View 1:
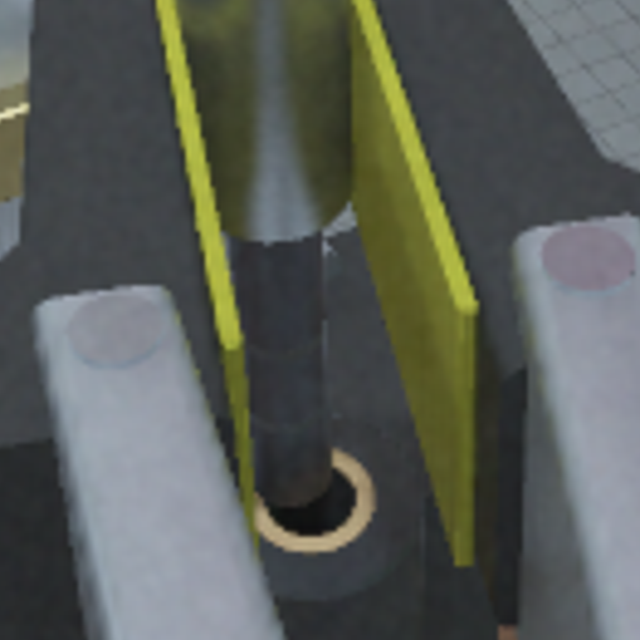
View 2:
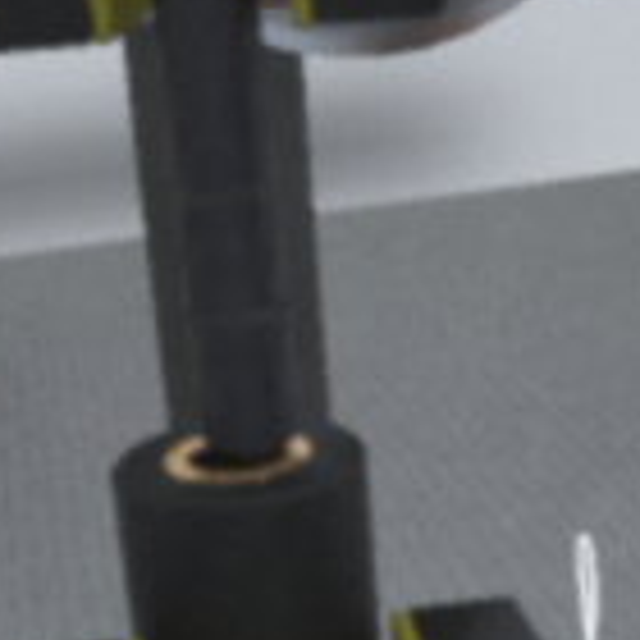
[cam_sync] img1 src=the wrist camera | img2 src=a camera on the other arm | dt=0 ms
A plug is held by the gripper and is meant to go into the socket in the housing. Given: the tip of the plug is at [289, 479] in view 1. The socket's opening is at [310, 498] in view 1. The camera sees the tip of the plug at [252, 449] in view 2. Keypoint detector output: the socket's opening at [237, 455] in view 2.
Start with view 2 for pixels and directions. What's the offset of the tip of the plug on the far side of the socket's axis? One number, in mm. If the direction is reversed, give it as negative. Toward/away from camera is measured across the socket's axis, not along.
-2
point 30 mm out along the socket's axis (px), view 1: [296, 204]
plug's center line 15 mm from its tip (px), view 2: [228, 220]
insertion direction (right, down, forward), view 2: [0.10, 0.91, 0.41]
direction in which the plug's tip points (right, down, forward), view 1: [0.06, 0.80, 0.60]
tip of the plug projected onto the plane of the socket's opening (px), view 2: [254, 461]
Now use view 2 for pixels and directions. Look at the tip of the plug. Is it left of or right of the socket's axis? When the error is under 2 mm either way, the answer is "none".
none
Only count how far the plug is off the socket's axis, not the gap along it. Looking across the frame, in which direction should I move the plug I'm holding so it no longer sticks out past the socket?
To the left.
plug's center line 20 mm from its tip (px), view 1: [278, 291]
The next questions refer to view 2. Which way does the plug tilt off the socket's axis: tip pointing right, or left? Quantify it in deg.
0°
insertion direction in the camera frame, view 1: [0.06, 0.80, 0.60]
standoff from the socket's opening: 1 mm
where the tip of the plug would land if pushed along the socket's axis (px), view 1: [290, 486]
